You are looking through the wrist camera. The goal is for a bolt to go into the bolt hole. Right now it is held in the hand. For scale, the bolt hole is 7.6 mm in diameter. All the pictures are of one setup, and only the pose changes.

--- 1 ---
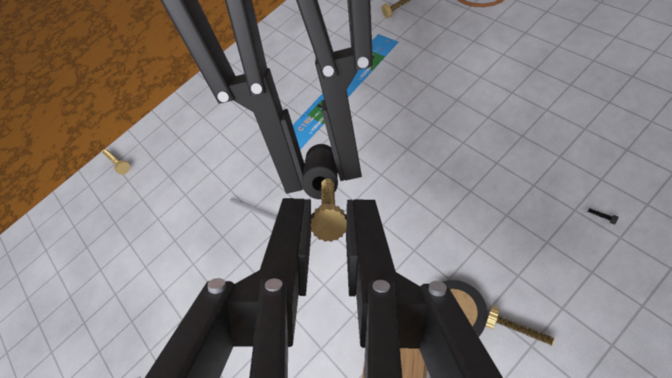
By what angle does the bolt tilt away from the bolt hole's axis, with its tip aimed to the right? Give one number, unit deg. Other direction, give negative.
-1

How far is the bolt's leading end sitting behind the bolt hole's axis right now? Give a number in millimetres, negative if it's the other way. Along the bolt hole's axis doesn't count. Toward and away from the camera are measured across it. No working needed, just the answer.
0.0

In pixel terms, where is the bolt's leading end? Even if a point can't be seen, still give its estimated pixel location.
(327, 184)

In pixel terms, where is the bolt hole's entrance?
(320, 183)

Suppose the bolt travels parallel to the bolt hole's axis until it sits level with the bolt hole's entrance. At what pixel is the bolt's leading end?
(327, 184)

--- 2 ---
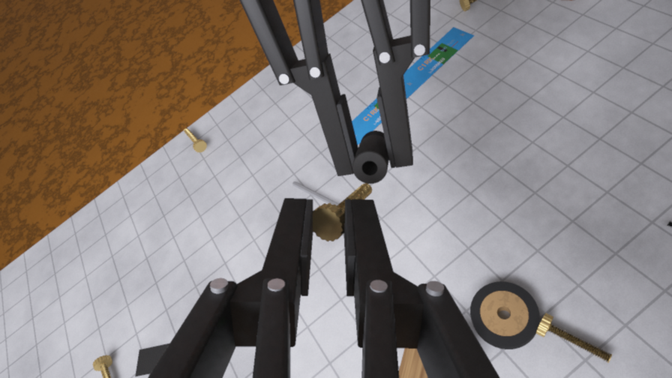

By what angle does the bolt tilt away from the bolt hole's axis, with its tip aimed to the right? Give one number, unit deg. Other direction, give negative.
17

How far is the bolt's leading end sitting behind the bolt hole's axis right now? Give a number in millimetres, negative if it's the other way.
5.3

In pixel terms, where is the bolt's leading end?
(366, 188)

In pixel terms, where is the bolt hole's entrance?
(369, 168)

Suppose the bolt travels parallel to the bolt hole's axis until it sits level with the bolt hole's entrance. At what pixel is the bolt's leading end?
(369, 178)
